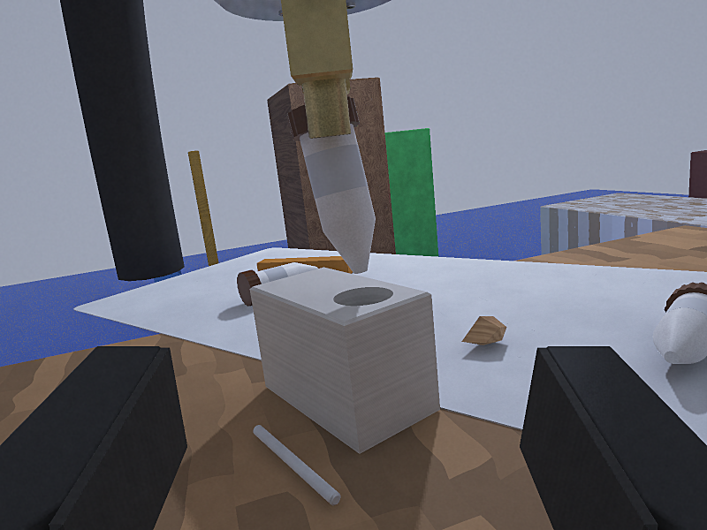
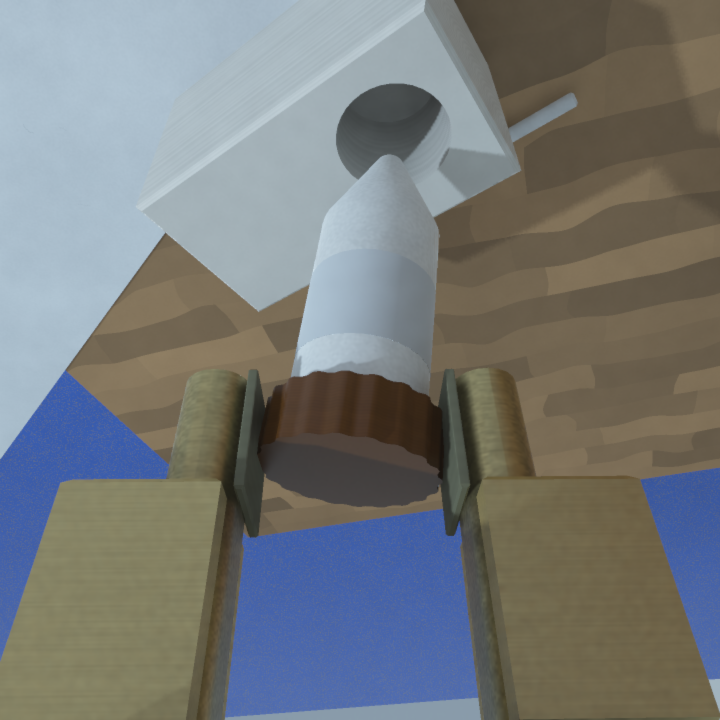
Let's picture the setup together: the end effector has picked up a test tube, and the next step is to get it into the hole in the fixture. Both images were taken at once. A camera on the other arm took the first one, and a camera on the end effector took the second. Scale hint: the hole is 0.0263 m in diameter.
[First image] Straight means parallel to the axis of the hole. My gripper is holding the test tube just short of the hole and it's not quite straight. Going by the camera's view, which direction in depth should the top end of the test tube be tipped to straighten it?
Toward the camera
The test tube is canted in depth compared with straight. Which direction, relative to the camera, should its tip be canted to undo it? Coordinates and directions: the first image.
Away from the camera
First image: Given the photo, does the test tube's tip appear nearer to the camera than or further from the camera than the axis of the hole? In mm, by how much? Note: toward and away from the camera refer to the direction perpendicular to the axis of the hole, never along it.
1.3 mm further
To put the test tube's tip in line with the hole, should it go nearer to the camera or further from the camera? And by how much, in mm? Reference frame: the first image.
1.3 mm nearer
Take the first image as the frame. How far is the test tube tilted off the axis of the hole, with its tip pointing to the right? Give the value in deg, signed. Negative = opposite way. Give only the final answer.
8
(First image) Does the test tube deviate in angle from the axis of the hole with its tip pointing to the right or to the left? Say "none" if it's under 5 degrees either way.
right
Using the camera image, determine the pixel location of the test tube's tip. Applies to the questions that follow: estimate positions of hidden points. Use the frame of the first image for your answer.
(360, 272)
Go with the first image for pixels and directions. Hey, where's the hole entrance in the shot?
(363, 295)
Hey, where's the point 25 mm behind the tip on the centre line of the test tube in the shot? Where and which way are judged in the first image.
(346, 216)
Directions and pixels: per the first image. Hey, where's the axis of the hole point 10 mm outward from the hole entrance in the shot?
(360, 273)
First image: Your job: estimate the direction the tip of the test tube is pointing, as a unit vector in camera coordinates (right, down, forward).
[0.24, 0.97, 0.10]
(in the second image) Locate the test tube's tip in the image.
(389, 165)
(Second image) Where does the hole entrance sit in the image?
(393, 140)
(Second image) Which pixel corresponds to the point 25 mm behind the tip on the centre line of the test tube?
(378, 251)
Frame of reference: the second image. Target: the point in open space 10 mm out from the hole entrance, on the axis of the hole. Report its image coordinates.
(395, 165)
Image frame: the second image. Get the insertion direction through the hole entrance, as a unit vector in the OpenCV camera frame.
[-0.01, -0.77, 0.64]
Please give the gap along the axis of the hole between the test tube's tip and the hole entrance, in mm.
10.4
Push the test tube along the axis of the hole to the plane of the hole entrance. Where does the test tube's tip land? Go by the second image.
(388, 139)
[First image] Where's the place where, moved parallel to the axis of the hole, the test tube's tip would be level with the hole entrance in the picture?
(363, 295)
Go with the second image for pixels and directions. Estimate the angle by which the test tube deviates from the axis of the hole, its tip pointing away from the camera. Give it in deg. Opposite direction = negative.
-7
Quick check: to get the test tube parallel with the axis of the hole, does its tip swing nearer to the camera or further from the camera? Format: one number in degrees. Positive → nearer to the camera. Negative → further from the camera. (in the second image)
-7
